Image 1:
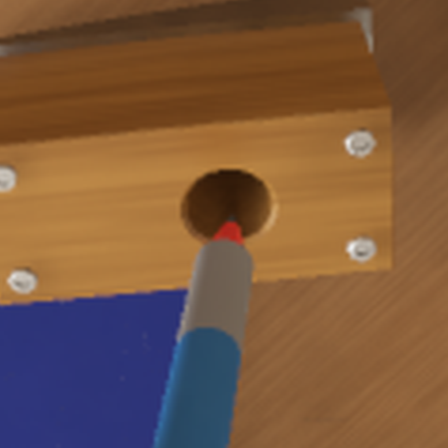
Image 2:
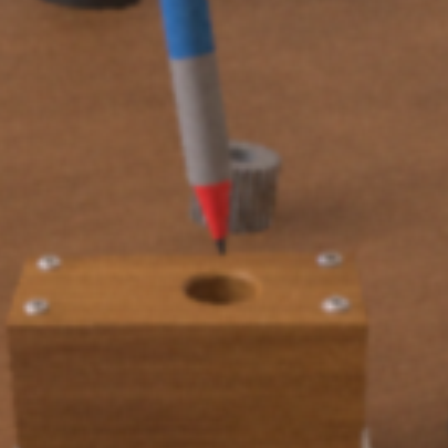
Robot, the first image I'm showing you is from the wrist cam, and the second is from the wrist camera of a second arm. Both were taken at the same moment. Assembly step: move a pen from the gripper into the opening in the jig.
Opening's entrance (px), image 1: [229, 208]
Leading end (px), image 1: [232, 218]
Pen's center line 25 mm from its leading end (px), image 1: [218, 295]
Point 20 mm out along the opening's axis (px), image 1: [237, 278]
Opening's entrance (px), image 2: [221, 287]
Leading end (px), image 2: [222, 255]
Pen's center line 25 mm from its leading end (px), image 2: [204, 134]
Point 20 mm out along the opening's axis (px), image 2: [220, 194]
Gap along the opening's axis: 6.1 mm
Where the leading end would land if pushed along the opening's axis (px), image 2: [223, 282]
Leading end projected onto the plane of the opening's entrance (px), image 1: [230, 198]
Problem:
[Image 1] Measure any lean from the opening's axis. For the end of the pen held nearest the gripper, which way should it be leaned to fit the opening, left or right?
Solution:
right
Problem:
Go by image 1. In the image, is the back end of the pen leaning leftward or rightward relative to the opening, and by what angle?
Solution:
Leftward, 7.4°
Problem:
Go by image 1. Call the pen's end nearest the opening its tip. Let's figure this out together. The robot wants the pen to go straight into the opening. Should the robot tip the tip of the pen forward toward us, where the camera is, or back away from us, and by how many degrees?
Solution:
Forward toward us, 7.0 degrees.
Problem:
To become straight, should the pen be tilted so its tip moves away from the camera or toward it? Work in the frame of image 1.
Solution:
It should be tilted so its tip moves toward the camera.
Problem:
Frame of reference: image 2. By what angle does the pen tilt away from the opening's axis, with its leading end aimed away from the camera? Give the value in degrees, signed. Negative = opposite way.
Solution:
-6.9
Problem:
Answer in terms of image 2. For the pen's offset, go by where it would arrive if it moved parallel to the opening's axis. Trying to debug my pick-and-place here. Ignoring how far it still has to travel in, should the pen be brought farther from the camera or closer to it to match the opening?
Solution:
Closer
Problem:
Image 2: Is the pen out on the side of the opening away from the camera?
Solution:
Yes
